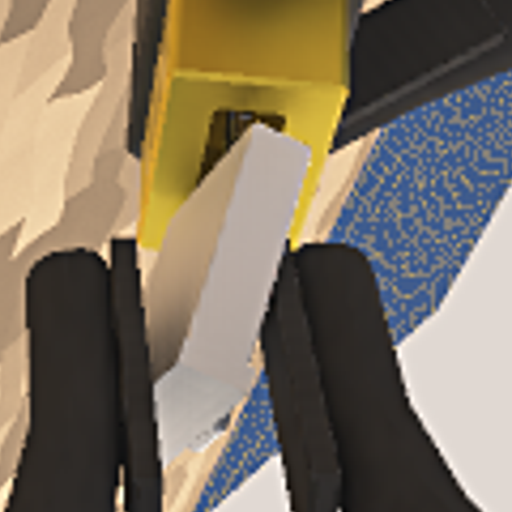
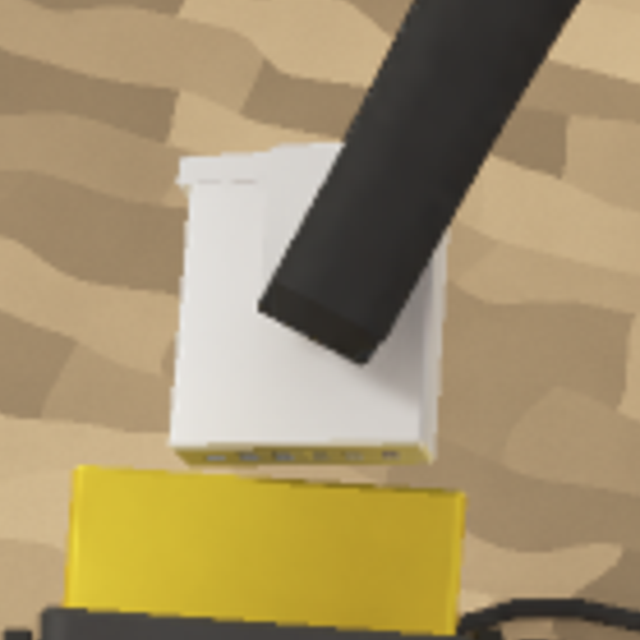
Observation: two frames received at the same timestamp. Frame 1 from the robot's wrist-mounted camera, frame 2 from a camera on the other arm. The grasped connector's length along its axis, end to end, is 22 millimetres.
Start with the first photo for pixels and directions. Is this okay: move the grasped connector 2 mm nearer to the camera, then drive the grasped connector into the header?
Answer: No. That move goes the wrong way. Tilt the grasped connector's tail end 13° to the right, pivoting on its leading end. Twist it 15° anticlockwise, as seen from its tail end. Move the grasped connector 2 mm further from the camera. Then push it straight in.

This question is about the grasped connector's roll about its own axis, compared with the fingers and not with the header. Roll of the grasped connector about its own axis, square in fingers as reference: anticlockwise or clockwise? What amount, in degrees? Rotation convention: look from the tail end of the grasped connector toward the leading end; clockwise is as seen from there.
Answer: clockwise, 18°
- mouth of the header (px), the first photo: (234, 176)
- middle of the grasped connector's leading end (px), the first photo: (238, 184)
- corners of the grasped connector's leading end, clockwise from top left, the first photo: (255, 118), (315, 145), (223, 243), (168, 219)
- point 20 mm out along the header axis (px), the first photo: (224, 403)
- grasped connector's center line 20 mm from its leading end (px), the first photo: (169, 404)
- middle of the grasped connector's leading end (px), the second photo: (300, 456)
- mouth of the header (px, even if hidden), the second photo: (268, 482)
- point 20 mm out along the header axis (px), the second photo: (290, 194)
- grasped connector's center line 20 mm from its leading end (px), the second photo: (319, 186)
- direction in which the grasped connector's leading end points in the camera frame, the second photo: [-0.09, 0.98, -0.17]
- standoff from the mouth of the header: 2 mm
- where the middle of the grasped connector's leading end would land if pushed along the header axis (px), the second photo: (298, 484)
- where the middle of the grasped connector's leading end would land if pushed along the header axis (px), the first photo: (239, 163)
